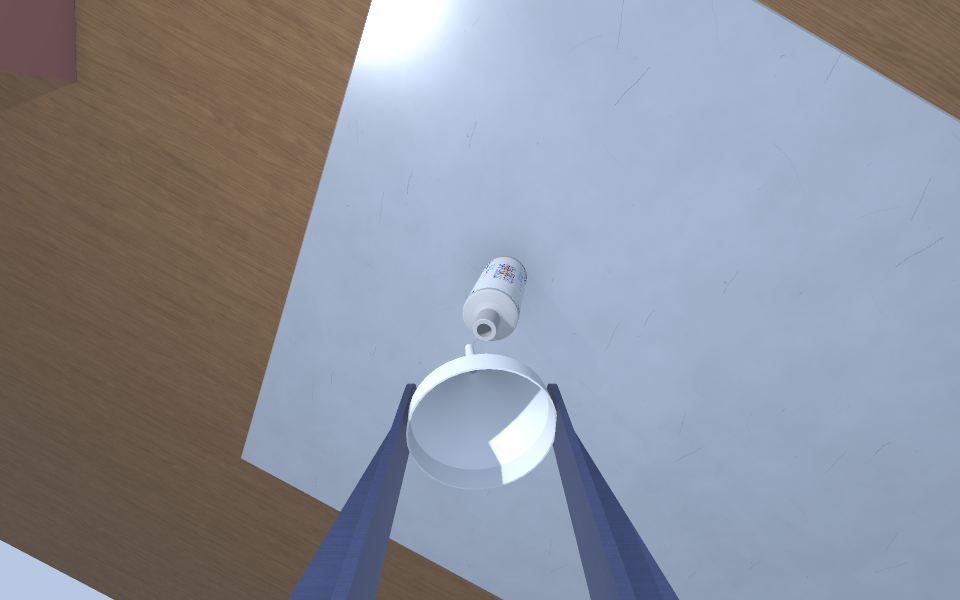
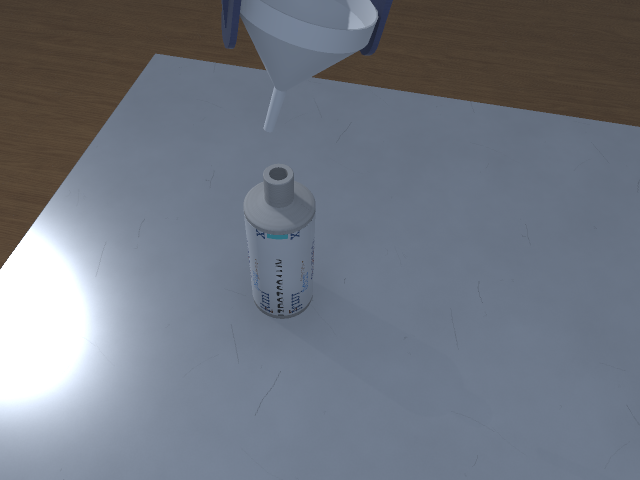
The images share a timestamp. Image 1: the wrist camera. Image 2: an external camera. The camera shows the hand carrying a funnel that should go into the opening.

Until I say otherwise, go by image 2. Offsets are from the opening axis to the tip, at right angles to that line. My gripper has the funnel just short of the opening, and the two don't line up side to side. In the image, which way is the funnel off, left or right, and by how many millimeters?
Left, 4.2 mm
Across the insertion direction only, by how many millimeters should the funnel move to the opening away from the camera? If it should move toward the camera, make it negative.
-2.1 mm
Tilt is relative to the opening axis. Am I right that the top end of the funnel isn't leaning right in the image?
No
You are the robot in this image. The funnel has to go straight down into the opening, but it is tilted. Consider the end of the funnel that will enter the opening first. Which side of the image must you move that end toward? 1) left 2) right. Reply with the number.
2
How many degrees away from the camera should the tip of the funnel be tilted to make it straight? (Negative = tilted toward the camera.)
4°
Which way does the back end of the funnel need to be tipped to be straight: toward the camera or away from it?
The back end needs to be tipped toward the camera.
